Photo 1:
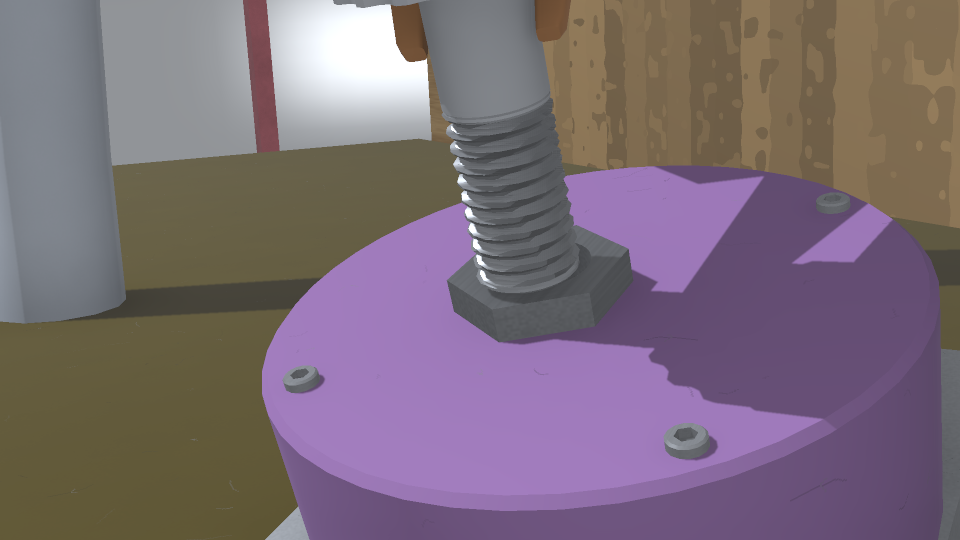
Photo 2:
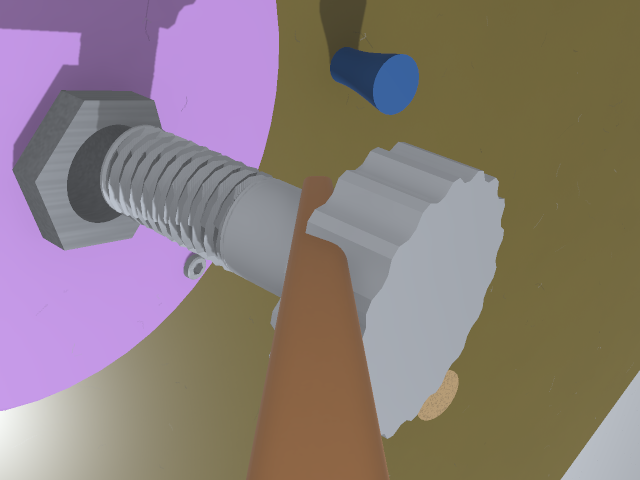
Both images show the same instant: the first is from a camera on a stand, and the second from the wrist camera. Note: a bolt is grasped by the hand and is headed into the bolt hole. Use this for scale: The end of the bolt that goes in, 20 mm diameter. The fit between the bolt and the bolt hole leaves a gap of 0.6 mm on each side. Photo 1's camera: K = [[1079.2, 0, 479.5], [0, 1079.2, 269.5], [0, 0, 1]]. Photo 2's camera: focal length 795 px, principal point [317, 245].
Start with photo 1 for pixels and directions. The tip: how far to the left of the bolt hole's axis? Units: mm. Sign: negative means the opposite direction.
1.6
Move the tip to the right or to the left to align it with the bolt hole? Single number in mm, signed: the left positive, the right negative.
-1.6
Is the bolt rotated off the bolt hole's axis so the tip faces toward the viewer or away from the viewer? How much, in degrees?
0°
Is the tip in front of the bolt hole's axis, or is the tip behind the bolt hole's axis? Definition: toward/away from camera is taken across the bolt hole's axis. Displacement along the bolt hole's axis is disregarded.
in front
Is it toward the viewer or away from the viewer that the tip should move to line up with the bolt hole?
away
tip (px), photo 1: [529, 271]
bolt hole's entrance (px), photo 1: [536, 264]
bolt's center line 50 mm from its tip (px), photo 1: [478, 9]
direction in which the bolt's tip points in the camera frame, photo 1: [0.19, 0.89, 0.42]
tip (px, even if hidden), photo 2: [135, 168]
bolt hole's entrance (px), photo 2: [110, 174]
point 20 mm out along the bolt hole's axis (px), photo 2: [179, 208]
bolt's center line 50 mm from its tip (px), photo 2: [326, 259]
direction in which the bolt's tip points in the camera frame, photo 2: [-0.79, -0.37, 0.49]
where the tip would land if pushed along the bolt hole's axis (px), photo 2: [130, 166]
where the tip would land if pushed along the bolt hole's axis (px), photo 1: [530, 277]
